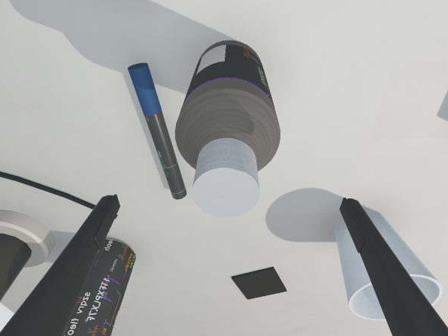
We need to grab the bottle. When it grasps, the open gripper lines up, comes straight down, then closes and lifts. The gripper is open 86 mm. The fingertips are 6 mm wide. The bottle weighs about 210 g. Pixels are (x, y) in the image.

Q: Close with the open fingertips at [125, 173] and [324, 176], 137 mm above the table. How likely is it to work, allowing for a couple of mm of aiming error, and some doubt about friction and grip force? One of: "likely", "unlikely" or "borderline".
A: likely
